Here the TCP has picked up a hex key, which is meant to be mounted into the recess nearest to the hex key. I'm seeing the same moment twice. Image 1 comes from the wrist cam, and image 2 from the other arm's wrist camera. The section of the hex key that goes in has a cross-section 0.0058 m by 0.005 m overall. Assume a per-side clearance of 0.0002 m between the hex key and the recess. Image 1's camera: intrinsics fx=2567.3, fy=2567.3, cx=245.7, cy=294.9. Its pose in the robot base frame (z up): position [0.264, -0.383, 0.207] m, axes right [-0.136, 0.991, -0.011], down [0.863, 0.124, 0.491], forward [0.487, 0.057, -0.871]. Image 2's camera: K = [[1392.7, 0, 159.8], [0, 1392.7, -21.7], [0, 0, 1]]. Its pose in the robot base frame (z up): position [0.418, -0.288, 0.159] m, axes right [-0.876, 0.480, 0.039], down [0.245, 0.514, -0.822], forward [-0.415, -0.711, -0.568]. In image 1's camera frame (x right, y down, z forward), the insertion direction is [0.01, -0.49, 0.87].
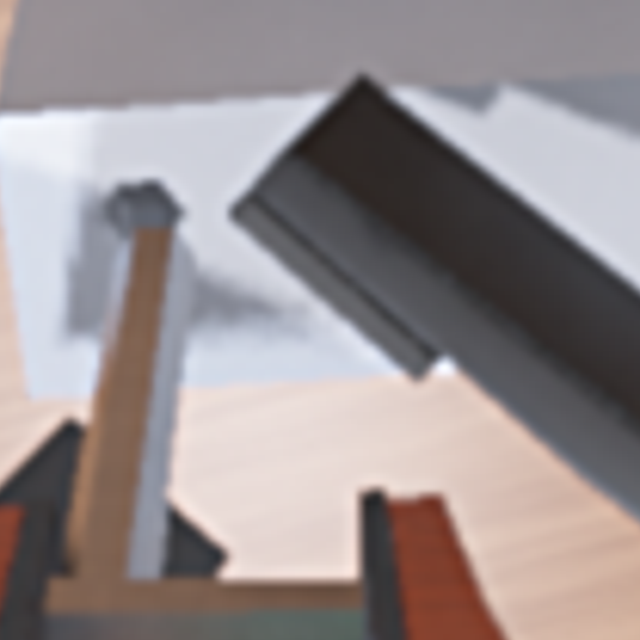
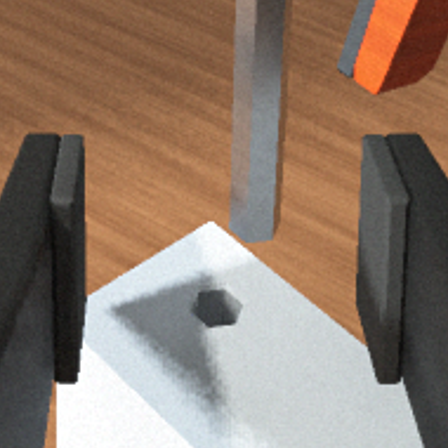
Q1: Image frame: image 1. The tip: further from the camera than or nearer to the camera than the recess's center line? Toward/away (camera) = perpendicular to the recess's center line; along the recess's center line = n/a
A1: nearer
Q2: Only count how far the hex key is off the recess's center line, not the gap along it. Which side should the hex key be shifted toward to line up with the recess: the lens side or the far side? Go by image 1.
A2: the far side
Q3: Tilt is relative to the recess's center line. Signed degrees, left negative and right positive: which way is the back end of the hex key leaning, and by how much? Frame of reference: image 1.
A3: -1.7°
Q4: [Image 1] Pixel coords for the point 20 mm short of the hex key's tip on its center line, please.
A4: x=134, y=413
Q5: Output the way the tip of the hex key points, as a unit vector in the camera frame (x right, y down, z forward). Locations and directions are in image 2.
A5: [0.01, 0.83, 0.56]
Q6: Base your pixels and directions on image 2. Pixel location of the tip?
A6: x=254, y=228
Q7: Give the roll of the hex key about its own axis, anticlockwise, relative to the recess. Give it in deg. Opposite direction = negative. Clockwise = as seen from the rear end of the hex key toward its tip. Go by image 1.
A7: -2.4
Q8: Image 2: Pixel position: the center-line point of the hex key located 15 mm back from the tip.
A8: x=259, y=125
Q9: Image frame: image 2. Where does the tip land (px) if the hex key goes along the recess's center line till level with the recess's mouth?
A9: x=246, y=302
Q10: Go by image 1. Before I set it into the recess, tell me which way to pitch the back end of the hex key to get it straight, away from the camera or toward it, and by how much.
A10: Toward the camera by 2.0°
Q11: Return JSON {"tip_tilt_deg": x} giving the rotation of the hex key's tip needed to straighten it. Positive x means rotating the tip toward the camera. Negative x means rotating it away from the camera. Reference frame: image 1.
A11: {"tip_tilt_deg": -2.0}
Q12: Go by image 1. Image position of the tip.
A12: x=157, y=255
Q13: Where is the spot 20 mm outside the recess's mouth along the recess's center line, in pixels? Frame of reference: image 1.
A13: x=129, y=351
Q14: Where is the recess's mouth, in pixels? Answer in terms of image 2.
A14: x=217, y=305
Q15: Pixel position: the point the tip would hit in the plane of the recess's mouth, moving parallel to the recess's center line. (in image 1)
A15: x=163, y=178
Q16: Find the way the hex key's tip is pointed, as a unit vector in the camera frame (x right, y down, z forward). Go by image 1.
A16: [0.04, -0.52, 0.85]
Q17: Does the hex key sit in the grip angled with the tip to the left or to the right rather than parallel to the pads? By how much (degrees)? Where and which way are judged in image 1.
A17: right, 2.9°
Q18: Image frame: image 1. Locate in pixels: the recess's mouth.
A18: x=143, y=215
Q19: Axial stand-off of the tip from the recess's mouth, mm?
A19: 12.0 mm
